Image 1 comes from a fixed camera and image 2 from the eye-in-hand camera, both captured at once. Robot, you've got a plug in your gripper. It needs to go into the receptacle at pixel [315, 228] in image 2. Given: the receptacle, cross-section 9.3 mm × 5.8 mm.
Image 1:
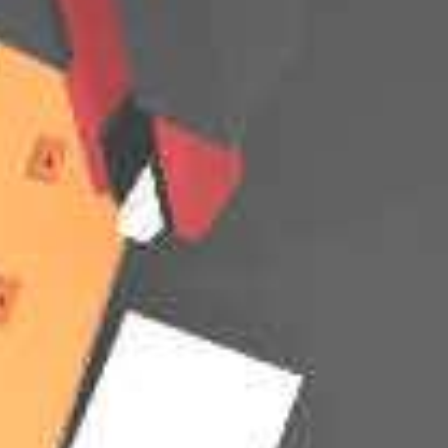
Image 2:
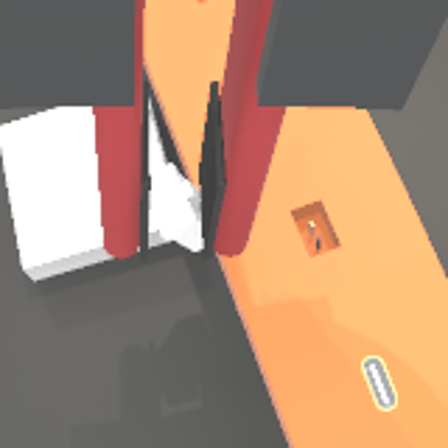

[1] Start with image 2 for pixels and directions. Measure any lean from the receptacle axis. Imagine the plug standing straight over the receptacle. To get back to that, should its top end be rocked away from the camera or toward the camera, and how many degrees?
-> Away from the camera, 5 degrees.
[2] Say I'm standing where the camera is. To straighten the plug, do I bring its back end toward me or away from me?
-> Away
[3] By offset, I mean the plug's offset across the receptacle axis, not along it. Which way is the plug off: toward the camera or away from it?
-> Away from the camera, 2.6 mm.
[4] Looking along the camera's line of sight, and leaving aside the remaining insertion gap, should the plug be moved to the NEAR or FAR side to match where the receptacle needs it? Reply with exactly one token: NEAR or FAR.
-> NEAR
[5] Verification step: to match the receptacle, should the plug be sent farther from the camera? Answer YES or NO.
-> NO
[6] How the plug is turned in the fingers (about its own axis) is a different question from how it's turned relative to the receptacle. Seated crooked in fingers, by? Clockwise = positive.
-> -22°
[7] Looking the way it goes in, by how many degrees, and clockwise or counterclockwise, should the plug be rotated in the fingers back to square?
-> It should be rotated 22° clockwise back to square.
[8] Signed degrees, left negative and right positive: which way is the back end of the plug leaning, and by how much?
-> -15°
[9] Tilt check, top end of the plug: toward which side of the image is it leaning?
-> Left
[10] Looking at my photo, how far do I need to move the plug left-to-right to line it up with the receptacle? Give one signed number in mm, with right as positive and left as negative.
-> +19.5 mm
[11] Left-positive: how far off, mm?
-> 19.5 mm
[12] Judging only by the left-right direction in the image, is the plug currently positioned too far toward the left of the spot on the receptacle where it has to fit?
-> Yes
